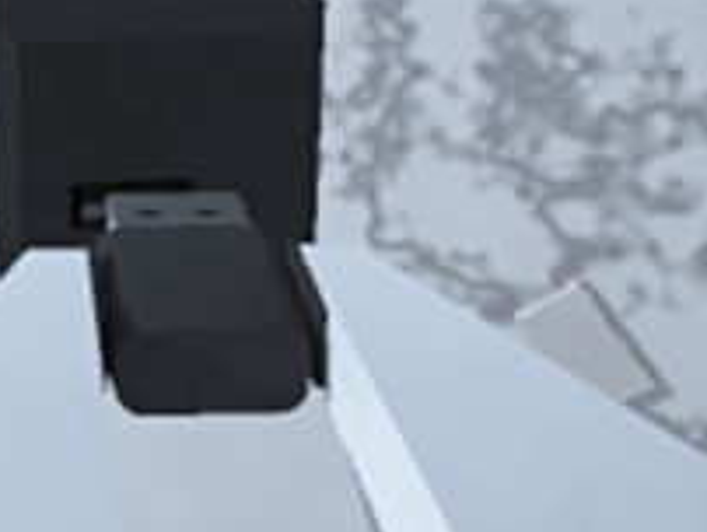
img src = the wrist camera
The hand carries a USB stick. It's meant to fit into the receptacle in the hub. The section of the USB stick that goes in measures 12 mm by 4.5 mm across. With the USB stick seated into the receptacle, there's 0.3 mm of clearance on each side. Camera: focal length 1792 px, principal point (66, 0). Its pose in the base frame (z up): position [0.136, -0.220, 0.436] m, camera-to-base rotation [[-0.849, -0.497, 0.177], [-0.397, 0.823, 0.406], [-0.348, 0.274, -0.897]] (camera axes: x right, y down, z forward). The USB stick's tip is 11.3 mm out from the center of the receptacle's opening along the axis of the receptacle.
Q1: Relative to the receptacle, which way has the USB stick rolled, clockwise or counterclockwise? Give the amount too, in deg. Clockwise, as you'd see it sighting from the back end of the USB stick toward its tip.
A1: 0°
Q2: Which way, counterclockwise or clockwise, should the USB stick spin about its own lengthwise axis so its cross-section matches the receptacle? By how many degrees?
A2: 0°
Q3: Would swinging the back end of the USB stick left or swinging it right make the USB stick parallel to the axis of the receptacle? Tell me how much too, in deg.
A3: right, 2°
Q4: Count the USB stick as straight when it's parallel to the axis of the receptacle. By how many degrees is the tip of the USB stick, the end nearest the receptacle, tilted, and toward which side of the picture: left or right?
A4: 2° to the right
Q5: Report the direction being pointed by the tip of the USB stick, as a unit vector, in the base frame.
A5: [0.30, 0.23, -0.92]
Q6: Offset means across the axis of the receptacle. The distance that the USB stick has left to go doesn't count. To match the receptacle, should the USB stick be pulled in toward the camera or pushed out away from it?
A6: Pushed out
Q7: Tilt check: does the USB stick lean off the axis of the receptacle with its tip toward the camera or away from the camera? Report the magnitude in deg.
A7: away, 6°
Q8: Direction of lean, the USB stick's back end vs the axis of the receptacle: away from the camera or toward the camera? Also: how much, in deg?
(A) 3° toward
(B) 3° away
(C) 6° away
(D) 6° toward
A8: D
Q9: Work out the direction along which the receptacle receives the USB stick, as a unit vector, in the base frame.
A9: [0.40, 0.18, -0.90]
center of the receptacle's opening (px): (134, 204)
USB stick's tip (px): (173, 216)
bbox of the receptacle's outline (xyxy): [69, 177, 198, 231]
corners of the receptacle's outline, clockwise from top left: (69, 183), (198, 177), (197, 225), (69, 231)
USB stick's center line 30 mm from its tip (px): (206, 348)
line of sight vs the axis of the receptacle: 25°
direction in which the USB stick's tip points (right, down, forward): [-0.03, -0.21, 0.98]
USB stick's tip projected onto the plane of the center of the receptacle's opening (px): (154, 167)
